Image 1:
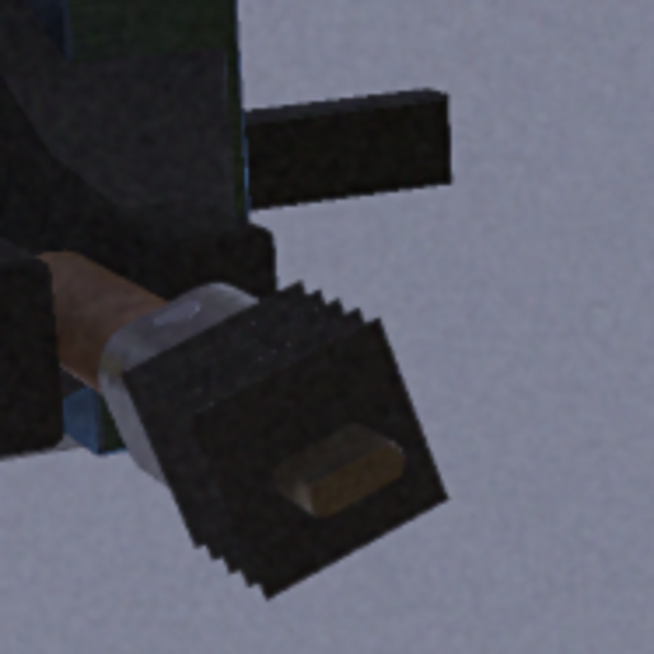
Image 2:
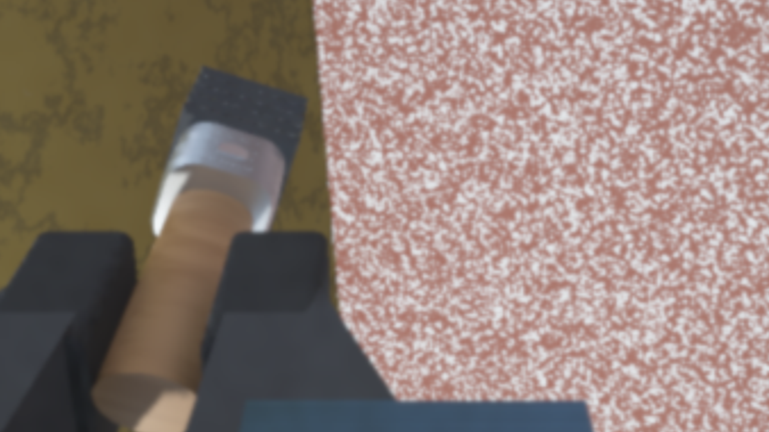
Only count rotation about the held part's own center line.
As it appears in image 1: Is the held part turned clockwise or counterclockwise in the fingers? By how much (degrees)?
Counterclockwise, 19°
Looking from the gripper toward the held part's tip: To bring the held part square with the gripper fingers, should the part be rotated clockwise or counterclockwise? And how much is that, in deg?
Counterclockwise, 19°
